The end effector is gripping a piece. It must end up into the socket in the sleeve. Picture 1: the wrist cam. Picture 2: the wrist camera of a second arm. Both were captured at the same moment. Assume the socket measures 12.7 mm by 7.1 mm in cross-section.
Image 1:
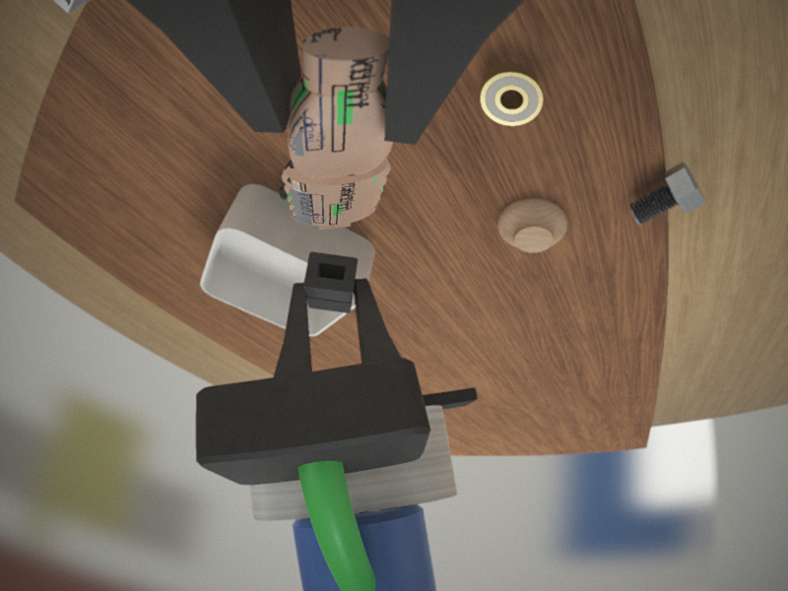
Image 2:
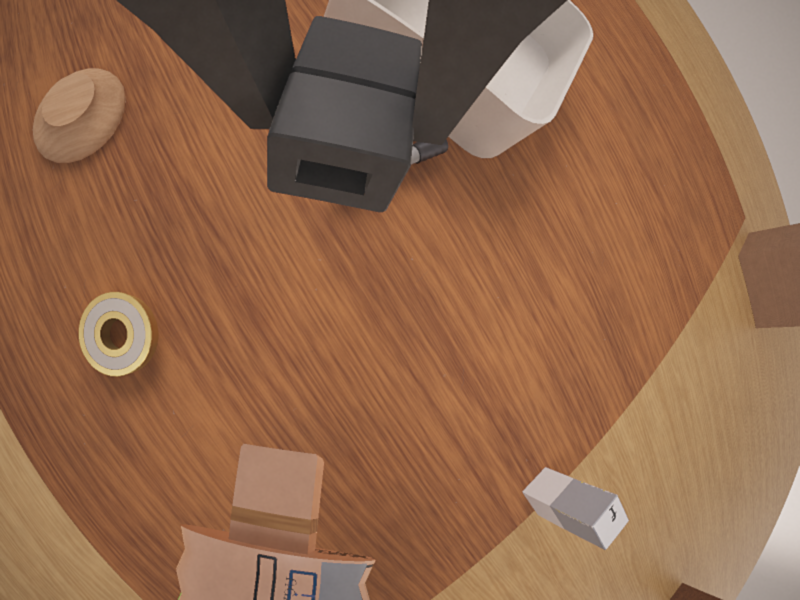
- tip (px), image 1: [333, 221]
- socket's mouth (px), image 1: [331, 271]
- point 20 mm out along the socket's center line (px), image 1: [330, 253]
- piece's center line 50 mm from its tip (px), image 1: [337, 156]
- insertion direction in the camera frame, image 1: [-0.14, 0.32, 0.94]
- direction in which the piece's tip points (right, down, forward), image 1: [-0.16, 0.12, 0.98]
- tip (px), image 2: [283, 451]
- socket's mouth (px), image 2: [332, 177]
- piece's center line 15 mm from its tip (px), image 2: [271, 553]
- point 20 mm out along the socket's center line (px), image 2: [312, 287]
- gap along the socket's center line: 45 mm
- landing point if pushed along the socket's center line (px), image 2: [325, 180]
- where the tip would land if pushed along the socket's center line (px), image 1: [333, 269]
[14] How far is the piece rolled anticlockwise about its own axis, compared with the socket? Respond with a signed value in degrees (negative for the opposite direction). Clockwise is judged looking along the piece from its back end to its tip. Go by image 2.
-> 16
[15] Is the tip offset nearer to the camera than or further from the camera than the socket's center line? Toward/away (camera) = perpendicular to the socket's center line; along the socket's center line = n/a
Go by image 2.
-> further
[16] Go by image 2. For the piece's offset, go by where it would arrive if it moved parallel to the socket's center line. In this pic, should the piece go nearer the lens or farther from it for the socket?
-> Nearer
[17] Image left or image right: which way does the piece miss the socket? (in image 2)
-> Image left
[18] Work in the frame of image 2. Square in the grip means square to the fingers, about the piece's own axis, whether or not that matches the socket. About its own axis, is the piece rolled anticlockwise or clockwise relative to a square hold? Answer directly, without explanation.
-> anticlockwise
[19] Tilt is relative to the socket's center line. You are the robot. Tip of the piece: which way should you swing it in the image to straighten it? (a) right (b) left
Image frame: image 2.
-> b
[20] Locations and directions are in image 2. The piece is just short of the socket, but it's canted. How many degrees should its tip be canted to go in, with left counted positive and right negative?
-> +2°
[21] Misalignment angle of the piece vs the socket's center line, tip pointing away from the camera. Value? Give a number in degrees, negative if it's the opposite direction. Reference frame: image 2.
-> 11
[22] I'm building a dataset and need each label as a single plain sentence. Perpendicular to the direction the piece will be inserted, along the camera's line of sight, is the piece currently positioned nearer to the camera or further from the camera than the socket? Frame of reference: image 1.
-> It is positioned further from the camera.
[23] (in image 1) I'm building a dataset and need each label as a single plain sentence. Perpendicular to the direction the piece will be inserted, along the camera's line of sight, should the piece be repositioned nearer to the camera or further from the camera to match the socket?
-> It should be repositioned nearer to the camera.
